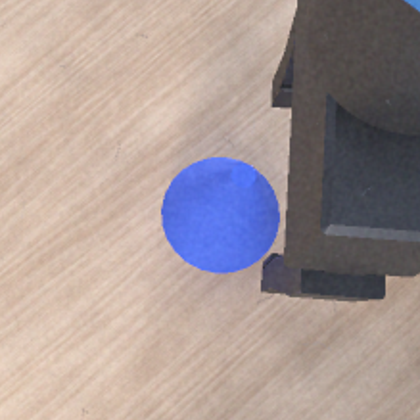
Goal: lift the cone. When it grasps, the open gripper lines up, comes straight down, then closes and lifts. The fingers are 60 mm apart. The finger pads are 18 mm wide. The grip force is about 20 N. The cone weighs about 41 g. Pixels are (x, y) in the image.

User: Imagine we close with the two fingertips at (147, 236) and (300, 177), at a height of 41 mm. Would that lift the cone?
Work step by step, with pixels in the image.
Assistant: Way in: clear.
The fingers overlap it by 23 mm from their tips.
Width at the pads: 22 mm
Once gripped, the pads press on it about 15° from head-on.
Weight: about 41 g
Center of mass: (226, 204), 3 mm horizontally from the middle of where it's gripped
The pads can hold that.
Answer: Yes.
